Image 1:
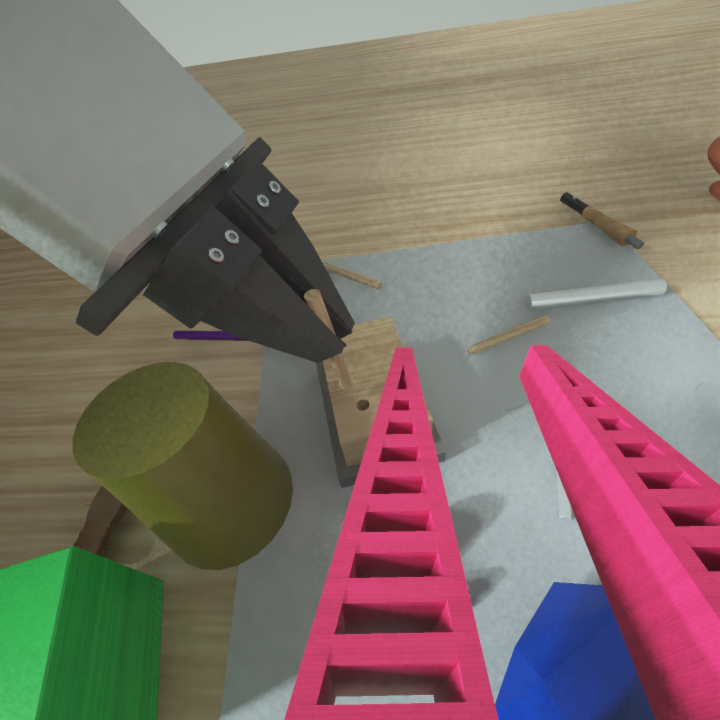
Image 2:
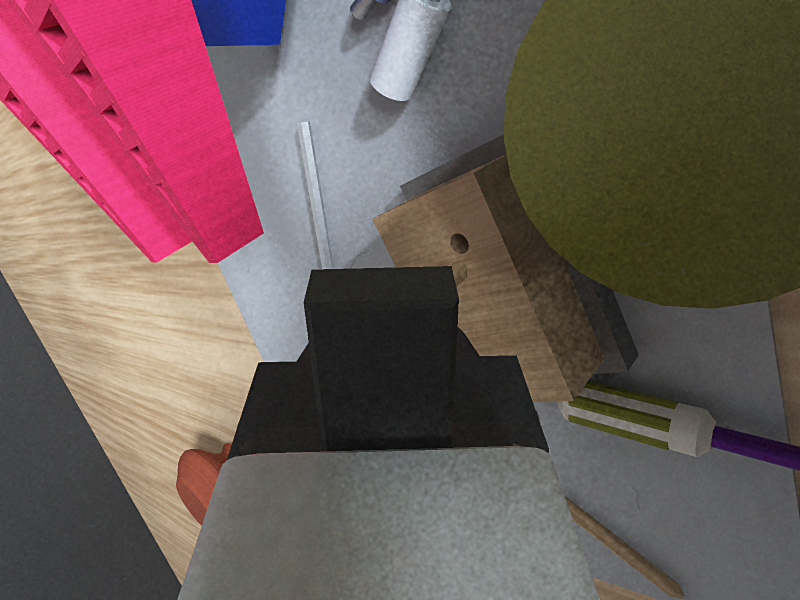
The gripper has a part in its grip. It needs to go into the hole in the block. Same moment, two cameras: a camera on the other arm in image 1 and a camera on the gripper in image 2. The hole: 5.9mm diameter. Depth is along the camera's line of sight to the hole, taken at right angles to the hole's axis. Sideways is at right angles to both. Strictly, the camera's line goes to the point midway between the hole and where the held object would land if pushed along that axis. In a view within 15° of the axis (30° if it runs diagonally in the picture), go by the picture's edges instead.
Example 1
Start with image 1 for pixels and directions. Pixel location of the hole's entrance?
x=362, y=404

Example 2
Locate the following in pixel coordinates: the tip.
x=348, y=389

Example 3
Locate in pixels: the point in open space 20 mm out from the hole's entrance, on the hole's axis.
x=357, y=377

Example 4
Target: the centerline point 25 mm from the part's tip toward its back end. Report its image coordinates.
x=333, y=351

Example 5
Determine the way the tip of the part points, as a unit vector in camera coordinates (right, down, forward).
[0.21, 0.63, 0.75]

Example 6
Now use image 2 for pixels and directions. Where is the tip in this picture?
x=463, y=266

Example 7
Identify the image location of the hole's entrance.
x=459, y=243

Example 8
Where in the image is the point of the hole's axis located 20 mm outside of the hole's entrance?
x=414, y=274

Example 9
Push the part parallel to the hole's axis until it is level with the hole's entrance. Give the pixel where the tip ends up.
x=479, y=255

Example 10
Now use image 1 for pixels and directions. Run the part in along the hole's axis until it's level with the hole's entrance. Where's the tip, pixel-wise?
x=350, y=399

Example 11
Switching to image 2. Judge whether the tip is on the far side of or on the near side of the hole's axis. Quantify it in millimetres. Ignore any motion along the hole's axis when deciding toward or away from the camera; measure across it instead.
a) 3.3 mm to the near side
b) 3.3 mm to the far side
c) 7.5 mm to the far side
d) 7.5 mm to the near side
a

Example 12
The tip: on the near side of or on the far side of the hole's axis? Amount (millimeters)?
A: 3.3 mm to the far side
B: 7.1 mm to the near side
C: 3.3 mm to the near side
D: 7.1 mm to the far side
C

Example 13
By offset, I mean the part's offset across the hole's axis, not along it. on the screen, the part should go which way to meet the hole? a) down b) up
b

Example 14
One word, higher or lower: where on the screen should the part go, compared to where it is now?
higher

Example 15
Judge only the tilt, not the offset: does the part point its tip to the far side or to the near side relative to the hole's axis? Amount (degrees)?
5° to the far side

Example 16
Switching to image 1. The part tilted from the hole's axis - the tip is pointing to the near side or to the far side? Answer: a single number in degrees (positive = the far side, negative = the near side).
-1
